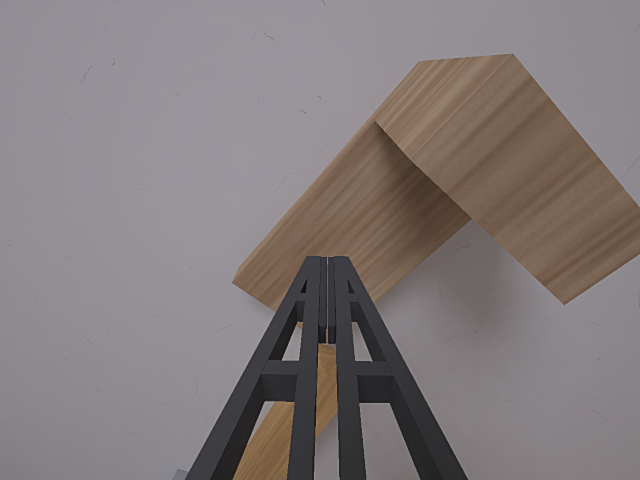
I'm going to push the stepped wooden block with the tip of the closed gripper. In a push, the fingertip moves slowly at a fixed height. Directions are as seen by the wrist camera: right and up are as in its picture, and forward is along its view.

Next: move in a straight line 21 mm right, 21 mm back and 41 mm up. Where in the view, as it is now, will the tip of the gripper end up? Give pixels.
[417, 94]

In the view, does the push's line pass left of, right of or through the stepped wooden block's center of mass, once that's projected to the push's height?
Left of it

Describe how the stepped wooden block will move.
It slides, and turns clockwise by about 20° (seen from above).
